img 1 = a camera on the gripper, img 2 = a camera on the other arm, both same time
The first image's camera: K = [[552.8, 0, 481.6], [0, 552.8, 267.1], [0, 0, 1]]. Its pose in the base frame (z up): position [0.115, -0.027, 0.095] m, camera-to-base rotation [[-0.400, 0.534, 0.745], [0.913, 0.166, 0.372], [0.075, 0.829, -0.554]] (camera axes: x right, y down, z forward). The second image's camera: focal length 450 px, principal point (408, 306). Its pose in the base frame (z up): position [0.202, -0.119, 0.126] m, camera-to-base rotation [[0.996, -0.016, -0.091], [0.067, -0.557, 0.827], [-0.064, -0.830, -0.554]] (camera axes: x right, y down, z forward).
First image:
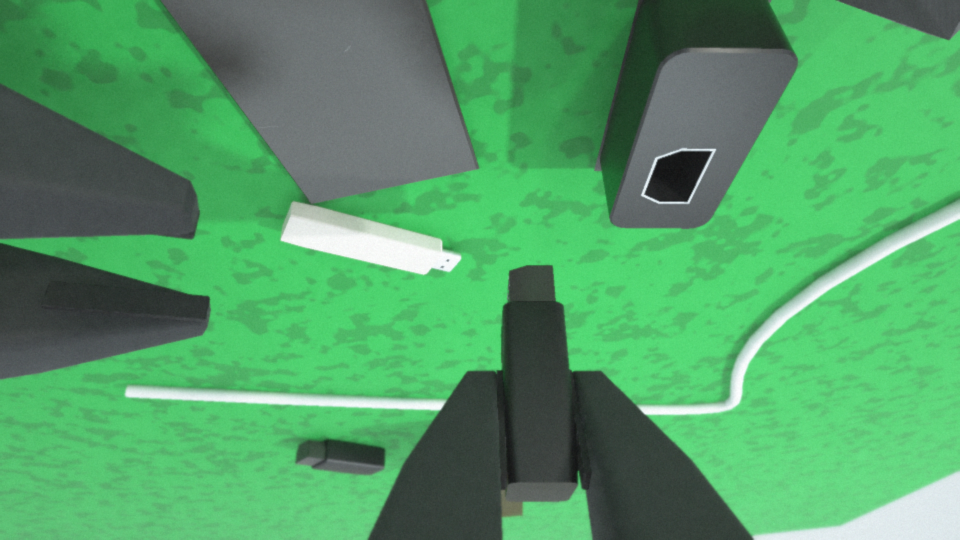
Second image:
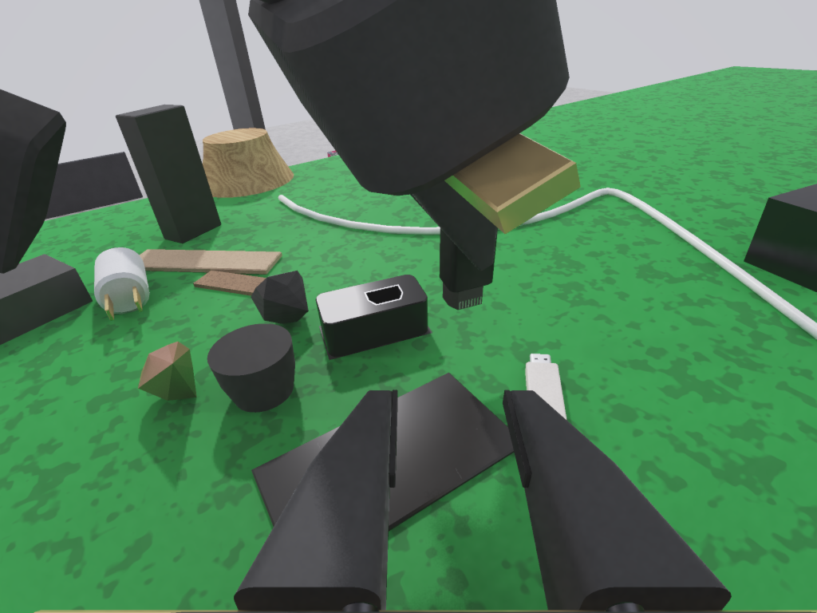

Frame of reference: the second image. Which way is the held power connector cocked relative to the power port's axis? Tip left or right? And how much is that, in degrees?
0°

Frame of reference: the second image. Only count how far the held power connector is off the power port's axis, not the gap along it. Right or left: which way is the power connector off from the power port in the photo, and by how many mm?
Right, 33.2 mm

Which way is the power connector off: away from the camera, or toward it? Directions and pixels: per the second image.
toward

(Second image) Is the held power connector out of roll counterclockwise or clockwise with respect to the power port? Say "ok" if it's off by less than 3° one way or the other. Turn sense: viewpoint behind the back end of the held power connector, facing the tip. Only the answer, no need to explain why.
ok

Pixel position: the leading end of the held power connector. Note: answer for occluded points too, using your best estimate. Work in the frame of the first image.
(528, 281)

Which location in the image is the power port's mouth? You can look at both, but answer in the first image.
(674, 177)

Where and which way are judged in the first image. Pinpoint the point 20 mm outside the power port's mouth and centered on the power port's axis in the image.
(695, 257)

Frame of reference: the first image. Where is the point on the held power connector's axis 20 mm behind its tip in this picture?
(533, 362)

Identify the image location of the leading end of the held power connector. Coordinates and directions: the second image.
(464, 300)

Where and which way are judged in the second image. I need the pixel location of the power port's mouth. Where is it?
(384, 295)

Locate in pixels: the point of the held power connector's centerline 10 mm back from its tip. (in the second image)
(465, 279)

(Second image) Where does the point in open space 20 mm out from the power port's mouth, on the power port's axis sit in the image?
(381, 256)

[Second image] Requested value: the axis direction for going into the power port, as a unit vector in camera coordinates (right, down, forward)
[0.04, 0.79, 0.61]

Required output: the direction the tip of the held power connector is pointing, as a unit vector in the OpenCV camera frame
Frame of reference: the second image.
[0.03, 0.79, 0.61]

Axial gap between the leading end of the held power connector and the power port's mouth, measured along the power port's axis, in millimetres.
9.7 mm

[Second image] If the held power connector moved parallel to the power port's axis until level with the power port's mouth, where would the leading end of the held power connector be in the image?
(463, 319)

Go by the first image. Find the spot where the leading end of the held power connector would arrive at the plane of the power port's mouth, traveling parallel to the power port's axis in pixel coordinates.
(526, 248)

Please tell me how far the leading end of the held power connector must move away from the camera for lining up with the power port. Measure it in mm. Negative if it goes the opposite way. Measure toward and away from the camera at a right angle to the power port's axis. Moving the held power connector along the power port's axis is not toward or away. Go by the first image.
-16.6

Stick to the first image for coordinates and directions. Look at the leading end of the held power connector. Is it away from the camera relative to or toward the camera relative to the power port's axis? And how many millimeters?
16.6 mm away
